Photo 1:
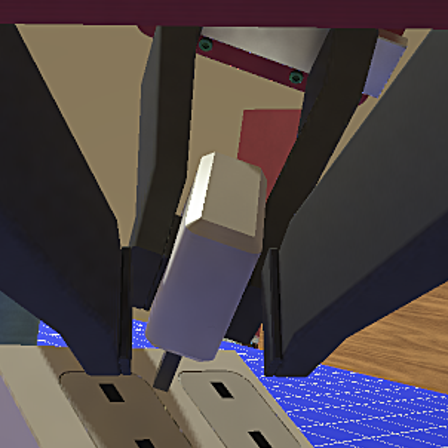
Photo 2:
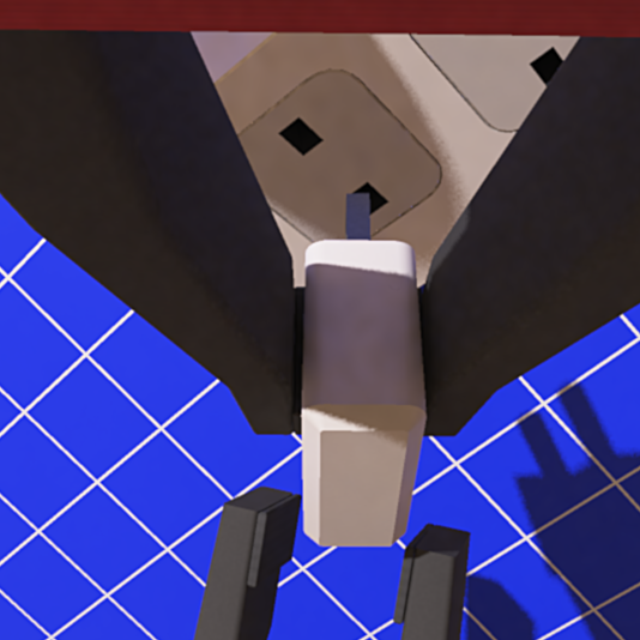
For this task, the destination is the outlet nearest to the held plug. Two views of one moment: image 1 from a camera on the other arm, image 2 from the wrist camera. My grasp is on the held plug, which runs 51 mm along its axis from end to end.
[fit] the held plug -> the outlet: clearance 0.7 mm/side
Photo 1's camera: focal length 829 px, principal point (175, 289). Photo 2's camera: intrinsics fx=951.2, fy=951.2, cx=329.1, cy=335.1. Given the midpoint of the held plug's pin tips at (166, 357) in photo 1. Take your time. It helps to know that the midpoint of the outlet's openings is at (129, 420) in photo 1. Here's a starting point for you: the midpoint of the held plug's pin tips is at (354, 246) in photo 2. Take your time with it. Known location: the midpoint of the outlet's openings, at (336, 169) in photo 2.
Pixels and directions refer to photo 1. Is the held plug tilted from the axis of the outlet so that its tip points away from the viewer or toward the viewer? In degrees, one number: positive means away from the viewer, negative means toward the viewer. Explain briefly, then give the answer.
If it were straight, the held plug would be seen about 60° from end-on
It's seen about 54° from end-on
Its rear end leans 60 - 54 = 6° toward the viewer, so its tip points away from the viewer
So: 6
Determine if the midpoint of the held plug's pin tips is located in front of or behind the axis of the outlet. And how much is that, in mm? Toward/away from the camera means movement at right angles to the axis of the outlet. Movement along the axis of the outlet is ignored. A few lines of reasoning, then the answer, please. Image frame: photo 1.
Photo 1: tip at (166, 357), outlet at (129, 420)
Photo 2: tip at (354, 246), outlet at (336, 169)
Let g be the gap along the axis, d the offset away from photo 1's camera, and s the offset to the right in photo 1
s ≈ 0.0 mm
In photo 1 it looks 18.9 mm out along the axis: 0.82 g + 0.57 d = 18.9
In photo 2 it looks 14.6 mm out along the axis: 0.62 g - 0.72 d + 0.3 s = 14.6
Solving: g = 23.2 mm, d = -0.3 mm
So: in front, 0.3 mm
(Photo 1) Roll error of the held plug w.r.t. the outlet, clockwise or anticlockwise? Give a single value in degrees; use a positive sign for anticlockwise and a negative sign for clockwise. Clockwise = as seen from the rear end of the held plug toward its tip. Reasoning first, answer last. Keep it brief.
Across its tip, its midline runs from (159, 355) to (174, 360)
Matched to the outlet, that would run from (160, 358) to (173, 356)
So it's rolled about 39° clockwise
So: -39
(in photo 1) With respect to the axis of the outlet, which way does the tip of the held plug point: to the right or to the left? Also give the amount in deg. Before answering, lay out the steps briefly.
Tip at (166, 357)
50 mm back along its center line: (231, 195)
If it were straight, that would be at (261, 199)
The difference has a component of 27.8 px to the left
At about 4.28 px/mm, that's 27.8 / 4.28 = 6.5 mm
Its rear end leans asin(6.5 / 50) = 7° that way, so its tip points to the right
So: right, 7 deg
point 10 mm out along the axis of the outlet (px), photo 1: (145, 393)
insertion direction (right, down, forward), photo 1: [-0.45, 0.78, 0.43]
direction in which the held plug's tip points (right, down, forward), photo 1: [-0.30, 0.79, 0.53]
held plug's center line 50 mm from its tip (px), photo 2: (359, 487)
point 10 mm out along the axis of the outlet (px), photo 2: (343, 200)
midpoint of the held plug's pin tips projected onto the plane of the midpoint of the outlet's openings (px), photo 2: (335, 170)
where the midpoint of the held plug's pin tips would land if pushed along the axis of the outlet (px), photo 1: (129, 420)
